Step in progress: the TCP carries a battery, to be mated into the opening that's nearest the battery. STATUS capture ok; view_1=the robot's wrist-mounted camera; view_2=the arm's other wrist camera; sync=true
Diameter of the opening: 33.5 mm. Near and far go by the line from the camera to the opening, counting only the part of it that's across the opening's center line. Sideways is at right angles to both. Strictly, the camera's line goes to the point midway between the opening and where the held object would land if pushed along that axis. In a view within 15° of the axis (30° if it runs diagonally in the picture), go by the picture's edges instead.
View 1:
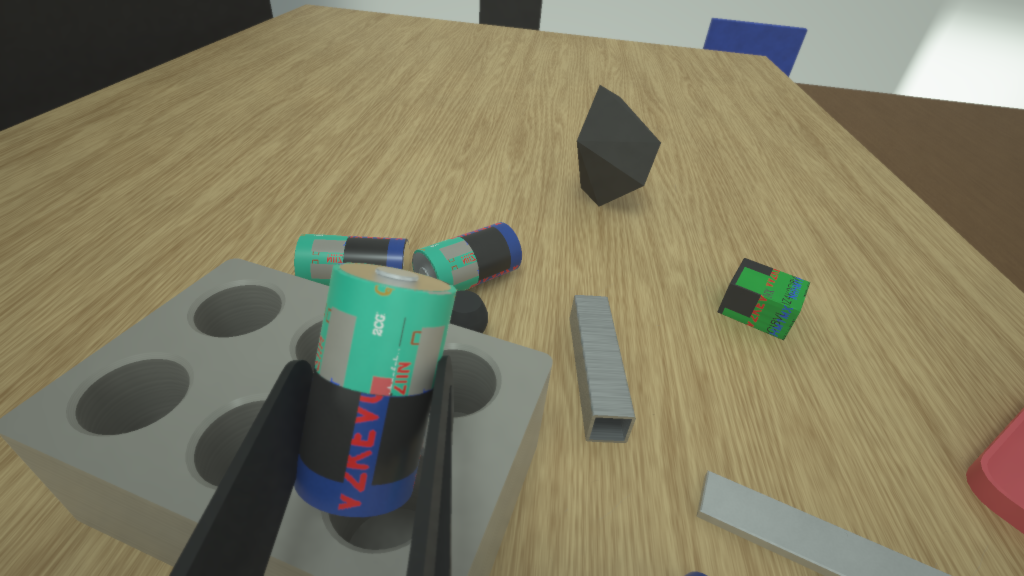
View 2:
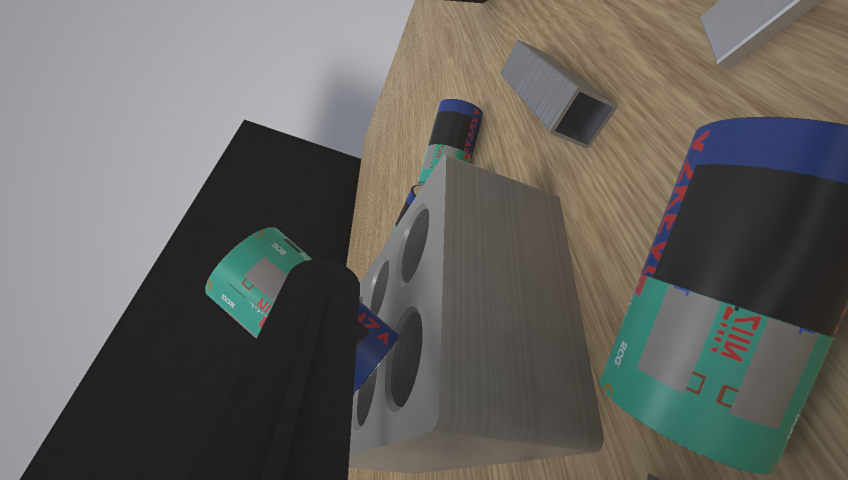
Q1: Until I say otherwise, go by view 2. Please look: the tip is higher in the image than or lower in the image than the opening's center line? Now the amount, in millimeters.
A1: 7.0 mm lower

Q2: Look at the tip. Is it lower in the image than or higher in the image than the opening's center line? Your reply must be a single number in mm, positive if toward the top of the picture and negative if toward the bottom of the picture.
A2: -7.0

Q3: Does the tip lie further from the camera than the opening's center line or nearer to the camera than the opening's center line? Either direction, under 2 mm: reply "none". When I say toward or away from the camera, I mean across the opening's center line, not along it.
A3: further

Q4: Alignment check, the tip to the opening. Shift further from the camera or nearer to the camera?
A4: nearer

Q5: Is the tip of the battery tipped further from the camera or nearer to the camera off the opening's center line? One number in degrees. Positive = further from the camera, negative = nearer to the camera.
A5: -11.3
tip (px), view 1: (355, 482)
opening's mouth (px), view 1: (384, 490)
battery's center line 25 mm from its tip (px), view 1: (371, 401)
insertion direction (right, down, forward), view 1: [-0.08, 0.78, 0.62]
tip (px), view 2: (369, 371)
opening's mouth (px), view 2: (402, 356)
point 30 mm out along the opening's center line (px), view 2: (319, 341)
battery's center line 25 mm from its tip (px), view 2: (317, 325)
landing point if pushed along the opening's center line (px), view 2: (395, 376)
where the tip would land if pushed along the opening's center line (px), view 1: (358, 500)
